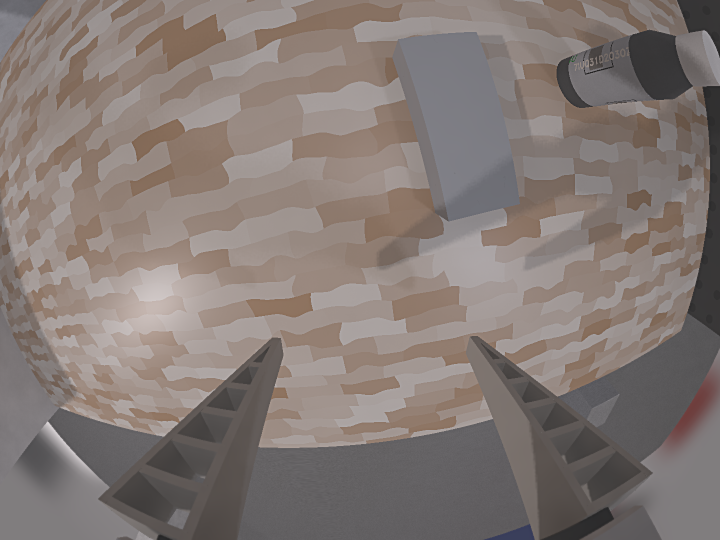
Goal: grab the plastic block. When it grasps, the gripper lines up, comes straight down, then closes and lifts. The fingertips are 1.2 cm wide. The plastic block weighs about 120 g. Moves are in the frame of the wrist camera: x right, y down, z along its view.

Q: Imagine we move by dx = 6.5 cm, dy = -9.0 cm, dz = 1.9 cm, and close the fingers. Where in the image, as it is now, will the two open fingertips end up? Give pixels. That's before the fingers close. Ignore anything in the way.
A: [397, 189] and [539, 201]

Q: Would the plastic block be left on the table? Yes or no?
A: No
